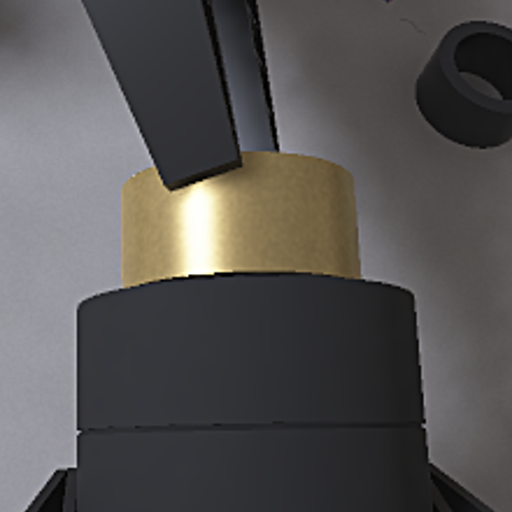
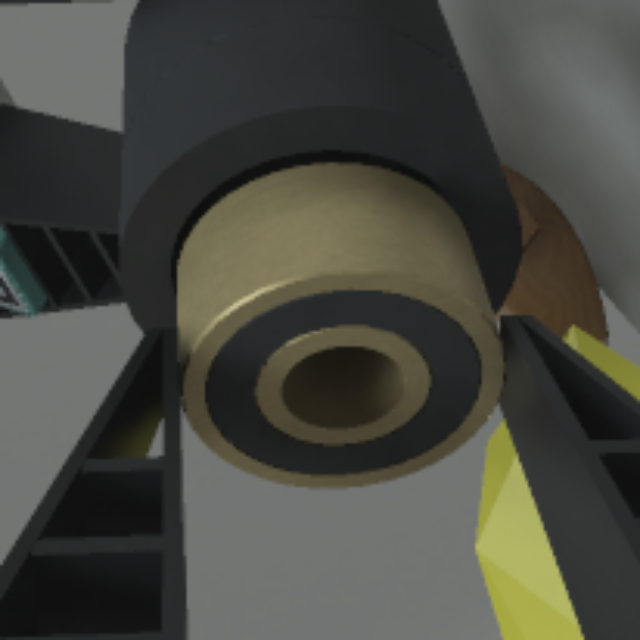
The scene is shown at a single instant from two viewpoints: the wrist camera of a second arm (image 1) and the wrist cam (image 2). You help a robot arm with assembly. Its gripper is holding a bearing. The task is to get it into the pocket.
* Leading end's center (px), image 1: [240, 294]
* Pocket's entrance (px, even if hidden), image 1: [242, 307]
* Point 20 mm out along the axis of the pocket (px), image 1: [236, 164]
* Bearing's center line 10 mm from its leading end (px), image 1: [237, 222]
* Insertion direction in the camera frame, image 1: [0.02, 0.97, -0.23]
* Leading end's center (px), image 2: [323, 276]
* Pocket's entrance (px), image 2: [319, 266]
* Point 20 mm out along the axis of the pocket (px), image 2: [346, 420]
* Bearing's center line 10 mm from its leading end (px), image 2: [336, 349]
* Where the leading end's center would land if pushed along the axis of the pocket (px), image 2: [321, 264]
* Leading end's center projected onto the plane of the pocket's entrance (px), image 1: [241, 307]
